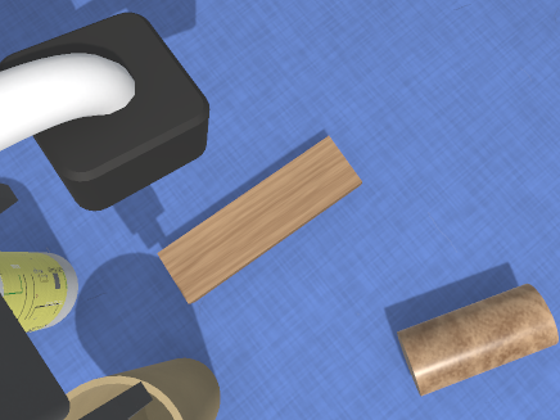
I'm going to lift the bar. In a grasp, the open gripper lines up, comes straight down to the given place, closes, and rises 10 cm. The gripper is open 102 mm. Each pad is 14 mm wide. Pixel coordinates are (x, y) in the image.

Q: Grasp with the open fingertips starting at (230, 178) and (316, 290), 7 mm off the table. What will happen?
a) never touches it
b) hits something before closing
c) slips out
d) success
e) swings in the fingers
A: d
